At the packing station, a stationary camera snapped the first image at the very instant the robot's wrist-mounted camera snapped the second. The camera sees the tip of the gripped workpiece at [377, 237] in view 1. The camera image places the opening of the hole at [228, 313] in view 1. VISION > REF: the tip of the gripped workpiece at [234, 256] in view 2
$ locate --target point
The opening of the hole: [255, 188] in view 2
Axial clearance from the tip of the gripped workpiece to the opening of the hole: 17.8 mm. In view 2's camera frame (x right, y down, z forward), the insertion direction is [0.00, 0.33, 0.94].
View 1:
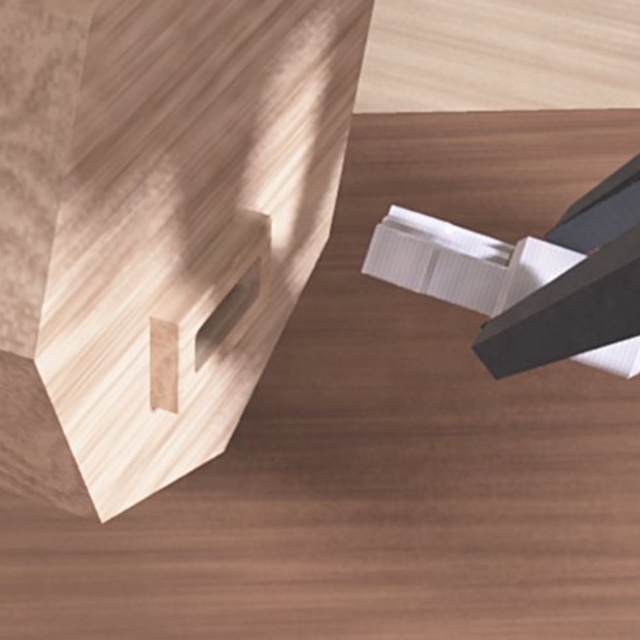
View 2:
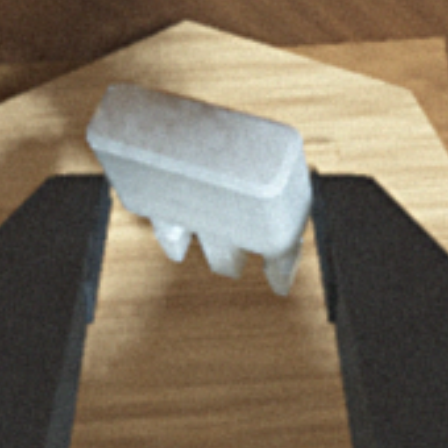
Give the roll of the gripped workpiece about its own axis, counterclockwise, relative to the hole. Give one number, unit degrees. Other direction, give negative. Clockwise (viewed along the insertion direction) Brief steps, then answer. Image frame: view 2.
Across its tip, its midline runs from [176, 238] to [294, 276]
Matched to the hole, that would run from [171, 263] to [298, 249]
So it's rolled about 25° clockwise
So: -25
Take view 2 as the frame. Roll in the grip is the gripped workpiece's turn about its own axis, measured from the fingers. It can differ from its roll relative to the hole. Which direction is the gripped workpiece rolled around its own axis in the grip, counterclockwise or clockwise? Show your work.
Across its tip, its midline runs from [176, 238] to [294, 276]
Square in the fingers, that would run from [171, 260] to [298, 252]
So it's rolled about 22° clockwise
So: Clockwise
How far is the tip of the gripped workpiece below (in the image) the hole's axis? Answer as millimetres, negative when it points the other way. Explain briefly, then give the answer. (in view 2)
Tip at [234, 256], hole at [255, 188]
Gap along the axis ≈ 17.8 mm
Pushed straight in, it lands at [231, 283]
Its miss has a component of 94.6 px toward the bottom of the picture
Scale that way ≈ 6.51 px/mm
Offset = 94.6 / 6.51 = 14.5 mm
So: 14.5
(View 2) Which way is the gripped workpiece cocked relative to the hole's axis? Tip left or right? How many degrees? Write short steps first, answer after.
Tip at [234, 256]
30 mm back along its center line: [197, 151]
If it were straight, that would be at [241, 193]
The difference has a component of 44.1 px left
At about 9.32 px/mm, that's 44.1 / 9.32 = 4.7 mm
Its rear end leans asin(4.7 / 30) = 9° that way, so its tip points right
So: Right, 9°
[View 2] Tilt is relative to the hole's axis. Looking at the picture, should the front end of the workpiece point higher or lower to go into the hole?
higher
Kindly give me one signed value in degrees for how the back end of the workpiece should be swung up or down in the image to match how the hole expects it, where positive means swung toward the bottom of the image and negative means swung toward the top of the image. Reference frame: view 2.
+10°
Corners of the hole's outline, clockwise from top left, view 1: [261, 252], [260, 295], [194, 377], [194, 333]
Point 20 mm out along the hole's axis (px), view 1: [374, 356]
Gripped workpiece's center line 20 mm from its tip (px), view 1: [534, 290]
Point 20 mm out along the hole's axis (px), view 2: [261, 147]
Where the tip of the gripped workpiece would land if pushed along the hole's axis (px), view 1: [246, 202]
